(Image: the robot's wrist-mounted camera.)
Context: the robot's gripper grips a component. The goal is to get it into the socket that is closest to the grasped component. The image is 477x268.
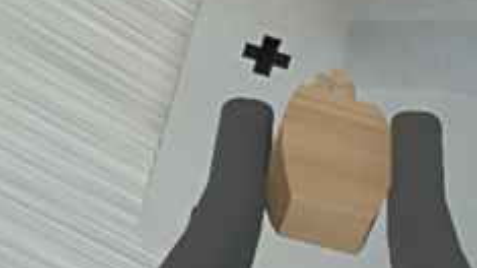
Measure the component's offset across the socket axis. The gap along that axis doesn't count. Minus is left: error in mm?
10.1 mm
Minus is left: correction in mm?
-10.1 mm
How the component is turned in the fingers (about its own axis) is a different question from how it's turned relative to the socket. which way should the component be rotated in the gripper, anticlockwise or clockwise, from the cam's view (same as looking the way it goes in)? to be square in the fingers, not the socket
anticlockwise
